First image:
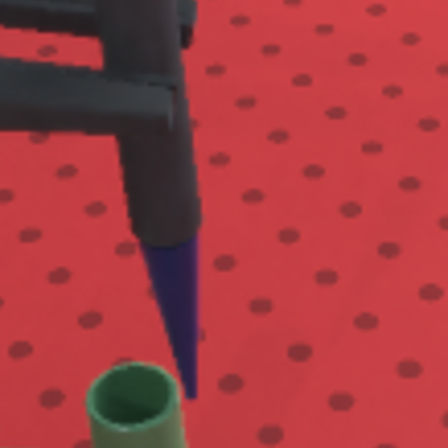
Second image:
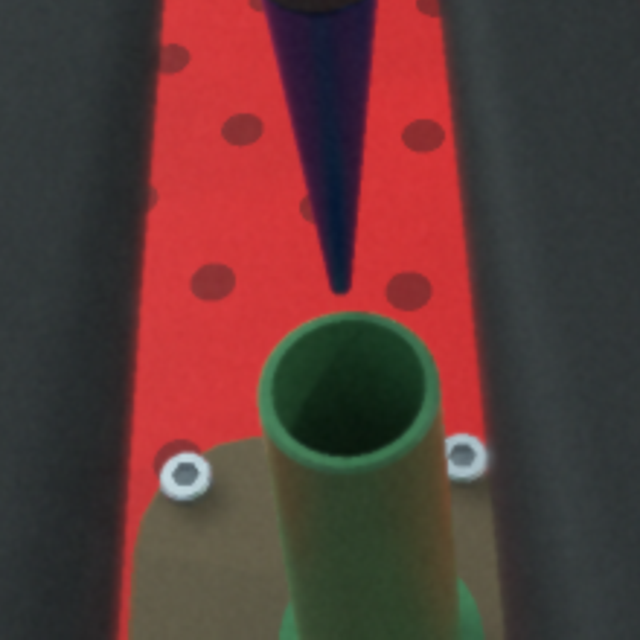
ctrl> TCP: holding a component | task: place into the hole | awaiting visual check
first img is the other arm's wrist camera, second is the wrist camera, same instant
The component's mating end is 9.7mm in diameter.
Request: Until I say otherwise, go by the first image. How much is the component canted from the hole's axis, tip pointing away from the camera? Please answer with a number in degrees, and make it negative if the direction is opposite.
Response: 2
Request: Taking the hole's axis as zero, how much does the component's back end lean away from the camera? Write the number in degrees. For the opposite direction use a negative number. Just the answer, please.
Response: -2
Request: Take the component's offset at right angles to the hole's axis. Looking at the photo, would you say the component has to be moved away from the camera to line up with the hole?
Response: Yes
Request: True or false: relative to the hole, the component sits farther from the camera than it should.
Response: False
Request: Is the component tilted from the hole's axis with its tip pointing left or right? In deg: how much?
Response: right, 1°
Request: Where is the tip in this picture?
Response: x=191, y=395
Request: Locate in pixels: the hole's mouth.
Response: x=131, y=395
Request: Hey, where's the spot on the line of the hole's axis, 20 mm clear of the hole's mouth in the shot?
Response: x=117, y=307
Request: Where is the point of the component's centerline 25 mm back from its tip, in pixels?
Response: x=176, y=288
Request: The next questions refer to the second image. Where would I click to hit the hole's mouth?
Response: x=348, y=386
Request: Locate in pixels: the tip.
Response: x=340, y=286
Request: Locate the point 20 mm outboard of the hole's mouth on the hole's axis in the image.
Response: x=328, y=229
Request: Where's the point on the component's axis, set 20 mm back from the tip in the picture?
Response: x=329, y=130
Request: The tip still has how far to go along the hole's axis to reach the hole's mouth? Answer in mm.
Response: 0.2 mm
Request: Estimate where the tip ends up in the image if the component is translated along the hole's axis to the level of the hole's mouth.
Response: x=340, y=287
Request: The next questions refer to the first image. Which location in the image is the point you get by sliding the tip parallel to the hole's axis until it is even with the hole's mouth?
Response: x=191, y=396
